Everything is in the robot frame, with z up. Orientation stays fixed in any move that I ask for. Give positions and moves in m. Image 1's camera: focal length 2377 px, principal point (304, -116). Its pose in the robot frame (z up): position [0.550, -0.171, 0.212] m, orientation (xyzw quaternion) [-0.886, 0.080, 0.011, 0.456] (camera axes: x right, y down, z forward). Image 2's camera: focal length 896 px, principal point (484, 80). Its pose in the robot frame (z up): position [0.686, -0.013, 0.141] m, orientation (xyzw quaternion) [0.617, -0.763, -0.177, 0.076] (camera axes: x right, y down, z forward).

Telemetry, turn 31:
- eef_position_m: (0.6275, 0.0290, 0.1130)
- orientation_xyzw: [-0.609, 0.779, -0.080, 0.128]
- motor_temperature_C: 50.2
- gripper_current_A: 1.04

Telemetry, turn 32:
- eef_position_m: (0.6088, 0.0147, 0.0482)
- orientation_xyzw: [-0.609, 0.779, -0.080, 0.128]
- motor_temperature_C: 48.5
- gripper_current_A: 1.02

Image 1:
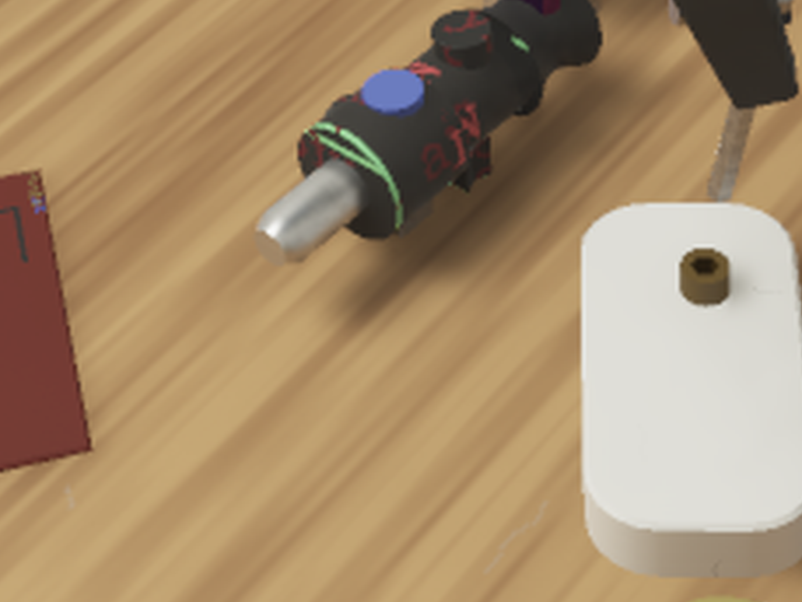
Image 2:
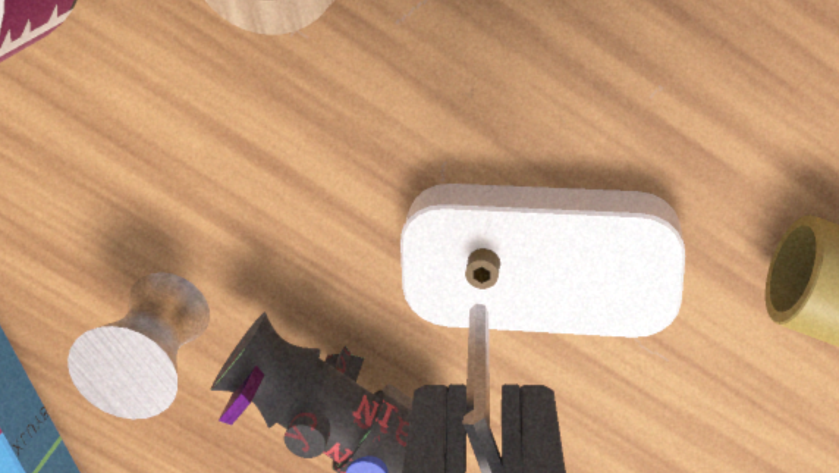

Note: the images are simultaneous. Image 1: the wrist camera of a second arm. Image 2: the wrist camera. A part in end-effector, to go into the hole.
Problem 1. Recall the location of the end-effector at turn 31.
(0.6275, 0.0290, 0.1130)
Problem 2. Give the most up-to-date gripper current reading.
1.02 A
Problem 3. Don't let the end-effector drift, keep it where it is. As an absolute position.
(0.6088, 0.0147, 0.0482)
